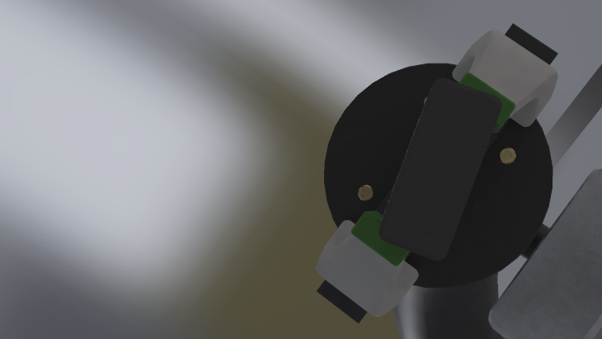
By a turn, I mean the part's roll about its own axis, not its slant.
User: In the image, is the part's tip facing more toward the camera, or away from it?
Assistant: Toward

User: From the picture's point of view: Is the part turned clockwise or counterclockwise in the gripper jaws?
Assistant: Counterclockwise

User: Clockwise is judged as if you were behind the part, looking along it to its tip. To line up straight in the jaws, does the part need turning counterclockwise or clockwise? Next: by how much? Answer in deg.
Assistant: 15.6° counterclockwise
